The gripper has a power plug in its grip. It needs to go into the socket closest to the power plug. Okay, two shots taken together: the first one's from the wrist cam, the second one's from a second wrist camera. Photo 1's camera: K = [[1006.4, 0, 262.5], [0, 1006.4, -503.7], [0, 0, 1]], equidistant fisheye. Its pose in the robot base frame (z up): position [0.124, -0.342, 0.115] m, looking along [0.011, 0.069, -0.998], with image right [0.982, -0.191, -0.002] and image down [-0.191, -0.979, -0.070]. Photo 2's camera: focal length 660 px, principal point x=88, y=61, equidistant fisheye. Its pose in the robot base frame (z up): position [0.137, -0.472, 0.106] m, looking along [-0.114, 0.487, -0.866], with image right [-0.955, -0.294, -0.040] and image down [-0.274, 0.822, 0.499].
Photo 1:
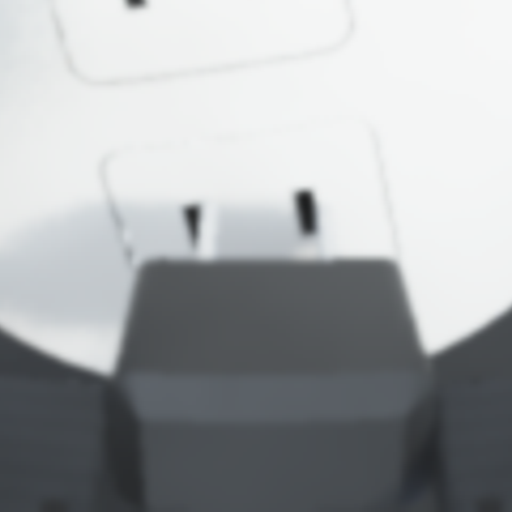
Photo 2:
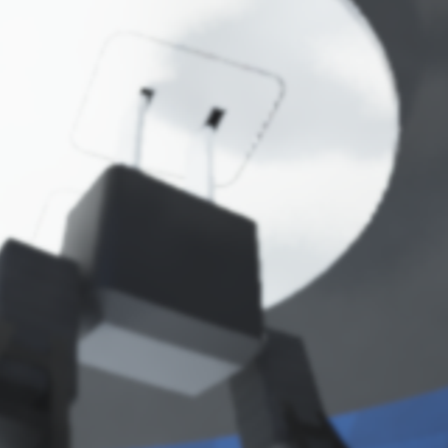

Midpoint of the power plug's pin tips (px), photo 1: x=267, y=227
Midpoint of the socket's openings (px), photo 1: x=252, y=220
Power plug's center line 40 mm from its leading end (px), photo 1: x=272, y=443
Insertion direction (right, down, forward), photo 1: [0.00, 0.07, 1.00]
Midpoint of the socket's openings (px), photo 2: x=176, y=115
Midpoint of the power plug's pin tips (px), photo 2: x=166, y=122
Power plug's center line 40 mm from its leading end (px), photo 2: x=154, y=339
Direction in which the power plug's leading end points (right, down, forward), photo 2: [0.12, -0.61, 0.79]
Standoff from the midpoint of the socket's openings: 2.2 mm
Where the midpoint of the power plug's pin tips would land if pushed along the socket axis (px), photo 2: x=166, y=114
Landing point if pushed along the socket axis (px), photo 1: x=267, y=216
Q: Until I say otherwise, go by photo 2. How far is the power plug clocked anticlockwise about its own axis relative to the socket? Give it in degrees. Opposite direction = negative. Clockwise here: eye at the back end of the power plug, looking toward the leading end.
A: -11
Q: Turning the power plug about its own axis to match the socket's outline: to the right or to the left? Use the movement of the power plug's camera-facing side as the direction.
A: Left
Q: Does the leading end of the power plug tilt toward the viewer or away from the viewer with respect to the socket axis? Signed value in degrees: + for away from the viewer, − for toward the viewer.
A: -7
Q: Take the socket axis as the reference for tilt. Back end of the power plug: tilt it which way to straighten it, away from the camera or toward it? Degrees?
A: Toward the camera, 7°
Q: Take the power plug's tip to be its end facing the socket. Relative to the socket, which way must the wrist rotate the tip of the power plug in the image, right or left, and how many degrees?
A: Left, 6 degrees
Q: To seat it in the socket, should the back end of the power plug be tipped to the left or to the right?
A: right
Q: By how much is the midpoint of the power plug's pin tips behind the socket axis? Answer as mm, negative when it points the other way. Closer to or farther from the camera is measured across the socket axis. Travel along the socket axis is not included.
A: -0.5
